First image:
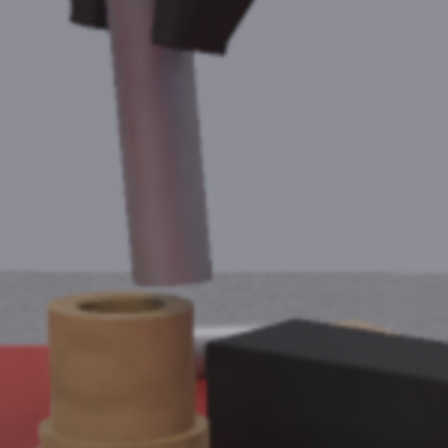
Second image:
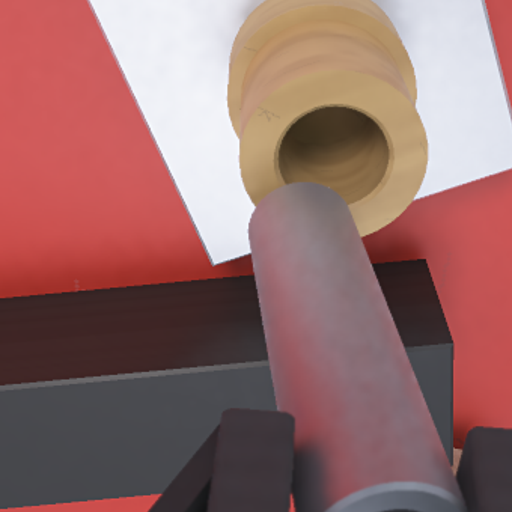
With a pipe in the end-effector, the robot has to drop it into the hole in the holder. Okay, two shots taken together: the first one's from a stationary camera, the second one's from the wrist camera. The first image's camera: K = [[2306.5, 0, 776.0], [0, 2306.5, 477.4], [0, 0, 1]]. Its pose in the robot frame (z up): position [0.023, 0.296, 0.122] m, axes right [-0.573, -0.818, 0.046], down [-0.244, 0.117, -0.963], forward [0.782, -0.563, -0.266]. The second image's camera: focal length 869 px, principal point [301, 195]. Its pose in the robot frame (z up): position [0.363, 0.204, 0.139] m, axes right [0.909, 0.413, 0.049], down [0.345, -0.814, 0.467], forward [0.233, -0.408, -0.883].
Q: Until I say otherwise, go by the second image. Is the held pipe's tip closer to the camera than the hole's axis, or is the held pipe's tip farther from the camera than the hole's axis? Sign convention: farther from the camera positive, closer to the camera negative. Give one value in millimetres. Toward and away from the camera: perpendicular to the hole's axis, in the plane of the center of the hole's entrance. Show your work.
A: The second image: leading end at [300, 229], hole at [334, 160]
The first image: leading end at [173, 281], hole at [120, 304]
Let g be the gap along the axis, d the offset away from the second image's camera, and s the offset to the right in the second image
s ≈ -5.3 mm
In the second image it looks 7.5 mm out along the axis: 0.44 g + 0.9 d + 0.05 s = 7.5
In the first image it looks 3.9 mm out along the axis: 0.98 g + 0.16 d + 0.12 s = 3.9
Solving: g = 3.5 mm, d = 6.9 mm
=> 6.9

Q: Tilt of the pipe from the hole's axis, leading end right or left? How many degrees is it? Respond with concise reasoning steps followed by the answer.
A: Leading end at [300, 229]
30 mm back along its center line: [345, 390]
If it were straight, that would be at [316, 391]
The difference has a component of 28.8 px right
At about 10.8 px/mm, that's 28.8 / 10.8 = 2.7 mm
Its tail end leans asin(2.7 / 30) = 5° that way, so its leading end points left
=> 5° left
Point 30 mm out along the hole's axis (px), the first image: [115, 122]
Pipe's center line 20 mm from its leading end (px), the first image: [162, 160]
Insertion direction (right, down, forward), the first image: [-0.05, 0.96, 0.27]
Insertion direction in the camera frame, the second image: [-0.05, -0.47, 0.88]
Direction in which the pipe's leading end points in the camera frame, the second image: [-0.14, -0.46, 0.88]
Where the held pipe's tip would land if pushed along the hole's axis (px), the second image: [299, 215]
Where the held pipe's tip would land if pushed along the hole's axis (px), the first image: [173, 301]

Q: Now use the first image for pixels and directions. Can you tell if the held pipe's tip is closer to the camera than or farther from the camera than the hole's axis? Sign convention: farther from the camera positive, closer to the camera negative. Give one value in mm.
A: 2.3

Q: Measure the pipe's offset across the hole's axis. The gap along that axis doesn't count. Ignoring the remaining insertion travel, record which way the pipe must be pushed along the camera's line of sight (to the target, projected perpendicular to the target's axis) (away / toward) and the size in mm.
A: Toward, 2.3 mm

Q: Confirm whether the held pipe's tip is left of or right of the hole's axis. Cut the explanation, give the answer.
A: Right
